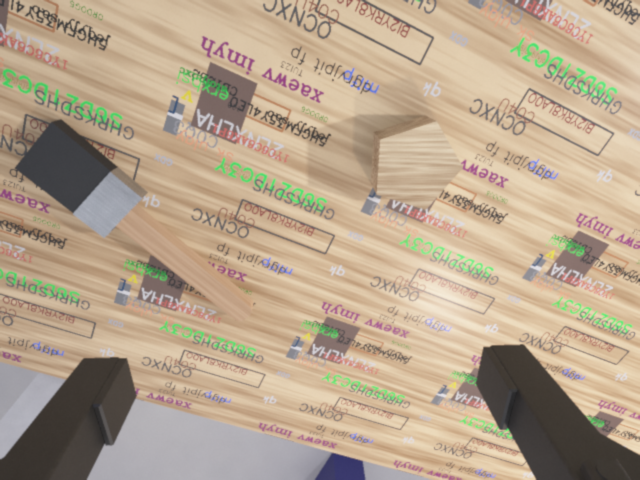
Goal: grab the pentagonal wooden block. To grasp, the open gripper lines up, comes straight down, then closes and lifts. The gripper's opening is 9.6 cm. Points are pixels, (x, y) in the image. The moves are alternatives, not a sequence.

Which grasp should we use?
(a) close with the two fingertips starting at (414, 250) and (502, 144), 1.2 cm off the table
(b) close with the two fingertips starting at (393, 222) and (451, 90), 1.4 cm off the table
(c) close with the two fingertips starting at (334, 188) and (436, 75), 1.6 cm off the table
(b)
